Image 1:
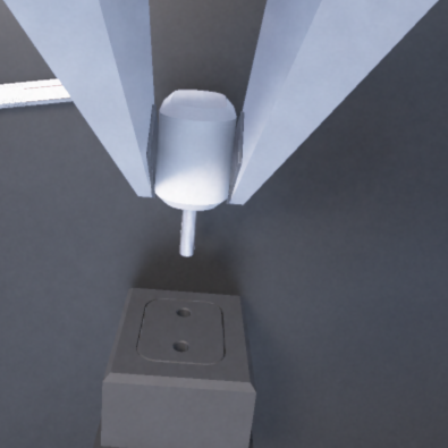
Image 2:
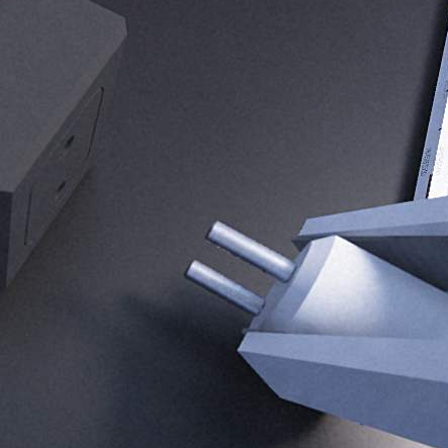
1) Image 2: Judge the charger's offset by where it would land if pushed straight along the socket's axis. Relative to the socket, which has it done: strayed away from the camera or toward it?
away
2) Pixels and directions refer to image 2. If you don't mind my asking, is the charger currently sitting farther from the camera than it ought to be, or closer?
farther
